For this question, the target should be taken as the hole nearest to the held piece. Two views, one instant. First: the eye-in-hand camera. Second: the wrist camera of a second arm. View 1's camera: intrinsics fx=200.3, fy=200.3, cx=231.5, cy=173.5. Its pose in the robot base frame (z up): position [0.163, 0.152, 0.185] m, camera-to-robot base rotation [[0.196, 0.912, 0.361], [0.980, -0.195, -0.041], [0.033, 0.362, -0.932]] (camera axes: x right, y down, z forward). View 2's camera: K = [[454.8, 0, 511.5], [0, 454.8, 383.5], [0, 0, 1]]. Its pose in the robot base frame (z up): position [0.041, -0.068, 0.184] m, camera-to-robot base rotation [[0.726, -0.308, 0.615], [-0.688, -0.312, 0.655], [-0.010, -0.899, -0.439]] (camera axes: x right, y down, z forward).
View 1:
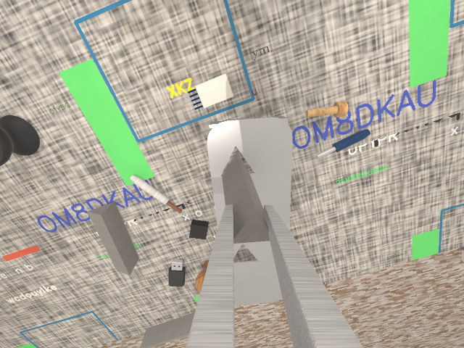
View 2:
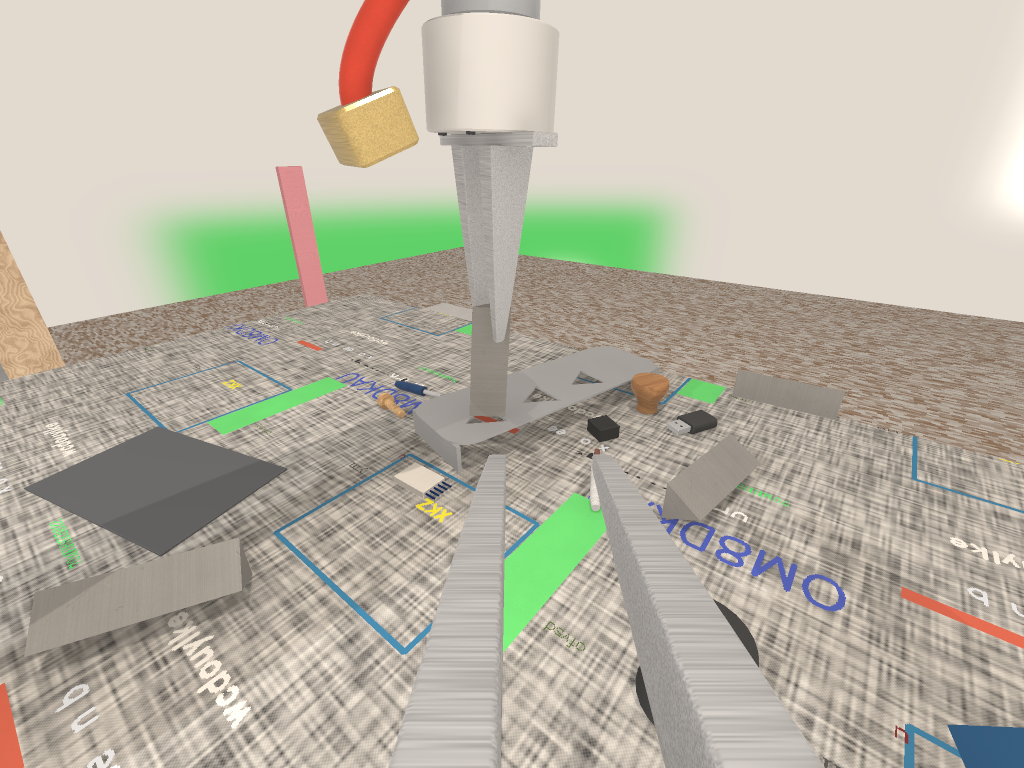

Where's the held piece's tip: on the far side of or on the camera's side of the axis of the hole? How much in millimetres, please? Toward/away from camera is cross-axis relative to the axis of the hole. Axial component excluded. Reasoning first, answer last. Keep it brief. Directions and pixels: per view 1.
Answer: View 1: tip at [236, 167], hole at [237, 165]
View 2: tip at [487, 412], hole at [485, 416]
Let g be the gap along the axis, d the offset away from view 1's camera, and s the offset to the right in view 1
s ≈ -1.0 mm
In view 1 it looks 2.1 mm out along the axis: 0.33 g + 0.95 d + 0.01 s = 2.1
In view 2 it looks 2.7 mm out along the axis: 0.87 g + 0.3 d + 0.4 s = 2.7
Solving: g = 3.2 mm, d = 1.1 mm
Answer: 1.1 mm to the far side

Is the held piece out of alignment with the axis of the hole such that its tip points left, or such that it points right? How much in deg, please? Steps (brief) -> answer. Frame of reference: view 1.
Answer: Tip at [236, 167]
50 mm back along its center line: [245, 203]
If it were straight, that would be at [240, 194]
The difference has a component of 4.0 px right
At about 1.6 px/mm, that's 4.0 / 1.6 = 2.5 mm
Its rear end leans asin(2.5 / 50) = 3° that way, so its tip points left
Answer: 3° left

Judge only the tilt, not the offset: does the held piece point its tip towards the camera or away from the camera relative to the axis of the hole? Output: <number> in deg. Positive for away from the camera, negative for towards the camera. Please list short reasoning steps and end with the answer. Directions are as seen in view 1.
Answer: If it were straight, the held piece would be seen about 20° from end-on
It's seen about 27° from end-on
Its rear end leans 27 - 20 = 7° away from the camera, so its tip points towards the camera
Answer: -7
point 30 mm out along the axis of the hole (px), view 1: [239, 178]
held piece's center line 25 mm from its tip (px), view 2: [488, 378]
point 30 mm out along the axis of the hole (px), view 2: [483, 378]
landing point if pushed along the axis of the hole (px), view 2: [487, 416]
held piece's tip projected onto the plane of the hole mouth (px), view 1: [236, 166]
